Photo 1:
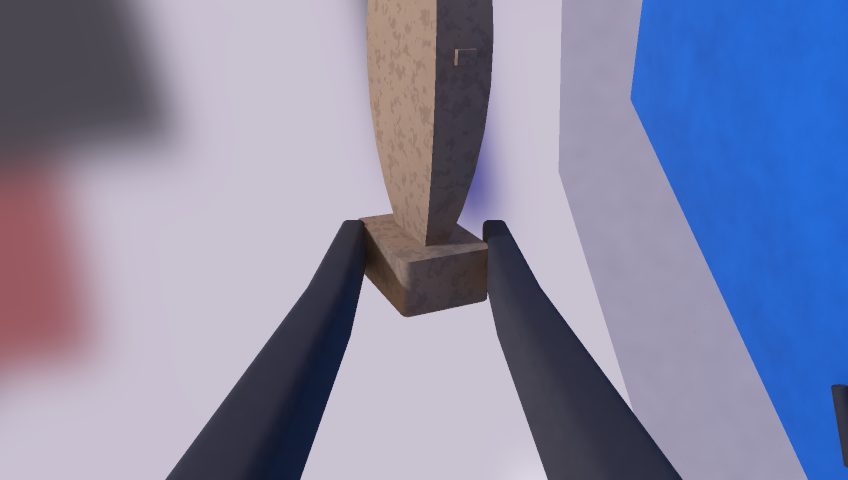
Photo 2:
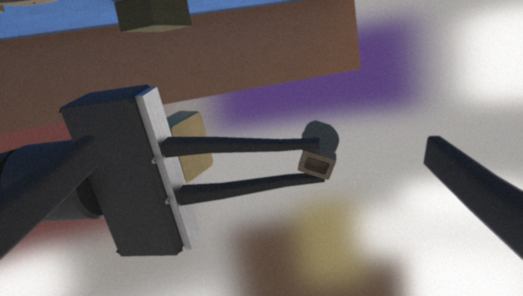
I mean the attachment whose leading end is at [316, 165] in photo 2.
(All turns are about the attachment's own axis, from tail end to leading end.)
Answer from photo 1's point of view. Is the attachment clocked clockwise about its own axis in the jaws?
No

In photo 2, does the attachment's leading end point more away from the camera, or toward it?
Toward
